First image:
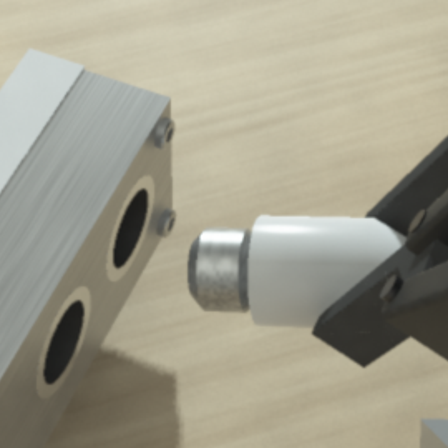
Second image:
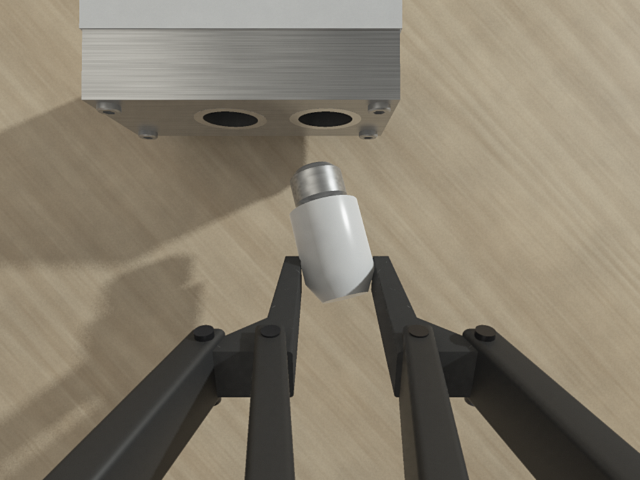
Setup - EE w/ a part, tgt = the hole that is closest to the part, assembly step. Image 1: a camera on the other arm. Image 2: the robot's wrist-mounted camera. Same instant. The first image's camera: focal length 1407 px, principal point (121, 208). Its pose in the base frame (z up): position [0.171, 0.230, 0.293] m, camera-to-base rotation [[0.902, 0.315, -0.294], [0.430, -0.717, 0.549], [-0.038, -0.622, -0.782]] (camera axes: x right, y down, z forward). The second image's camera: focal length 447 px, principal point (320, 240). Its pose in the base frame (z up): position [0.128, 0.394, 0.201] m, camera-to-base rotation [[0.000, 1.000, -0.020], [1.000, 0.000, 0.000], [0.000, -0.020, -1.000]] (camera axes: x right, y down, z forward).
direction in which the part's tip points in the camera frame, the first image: [-0.95, -0.02, 0.30]
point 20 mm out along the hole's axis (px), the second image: (325, 178)
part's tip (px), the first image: (194, 268)
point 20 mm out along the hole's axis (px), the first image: (215, 258)
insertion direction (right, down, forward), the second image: [0.00, -1.00, 0.02]
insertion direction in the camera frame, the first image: [-0.90, -0.32, 0.29]
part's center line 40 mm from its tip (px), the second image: (341, 284)
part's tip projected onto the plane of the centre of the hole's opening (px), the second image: (313, 119)
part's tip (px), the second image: (313, 169)
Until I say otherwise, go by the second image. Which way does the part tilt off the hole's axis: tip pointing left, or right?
left
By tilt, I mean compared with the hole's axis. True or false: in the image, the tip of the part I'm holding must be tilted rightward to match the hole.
True
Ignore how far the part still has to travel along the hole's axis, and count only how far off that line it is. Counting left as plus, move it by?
-4.0 mm
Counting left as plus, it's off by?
4.0 mm
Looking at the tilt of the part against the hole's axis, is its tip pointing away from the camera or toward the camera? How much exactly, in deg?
away, 11.2°
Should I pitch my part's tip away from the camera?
No.
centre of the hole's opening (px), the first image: (130, 228)
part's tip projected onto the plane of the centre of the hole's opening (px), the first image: (122, 243)
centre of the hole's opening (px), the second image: (325, 119)
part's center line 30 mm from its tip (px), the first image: (336, 273)
